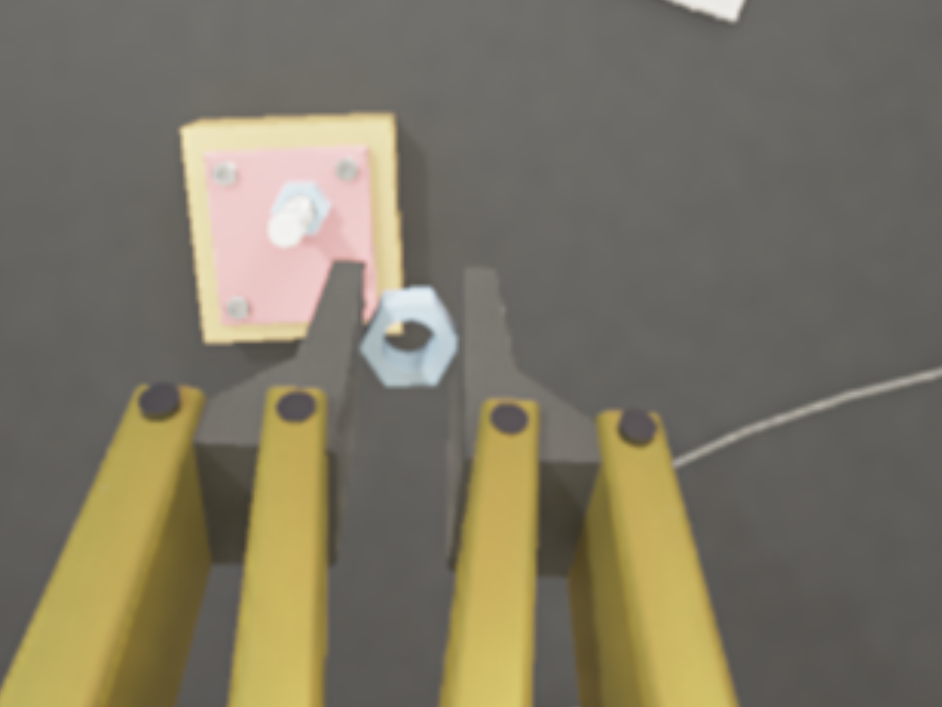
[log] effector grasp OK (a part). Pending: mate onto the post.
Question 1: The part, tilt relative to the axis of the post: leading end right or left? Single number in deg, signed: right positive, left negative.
-3.2
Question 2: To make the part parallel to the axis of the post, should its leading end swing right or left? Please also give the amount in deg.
right, 3.2°
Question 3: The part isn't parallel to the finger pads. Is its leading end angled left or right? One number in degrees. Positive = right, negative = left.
-3.4
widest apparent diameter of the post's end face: 33 px
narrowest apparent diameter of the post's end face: 31 px
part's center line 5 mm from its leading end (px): [409, 340]
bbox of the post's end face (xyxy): [268, 214, 301, 246]
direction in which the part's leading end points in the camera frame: [-0.11, -0.24, 0.96]
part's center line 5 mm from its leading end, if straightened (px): [407, 339]
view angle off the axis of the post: 17.1°
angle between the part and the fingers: 21.7°
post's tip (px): [284, 230]
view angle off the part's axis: 22.5°
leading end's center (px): [408, 327]
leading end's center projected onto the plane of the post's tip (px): [416, 228]
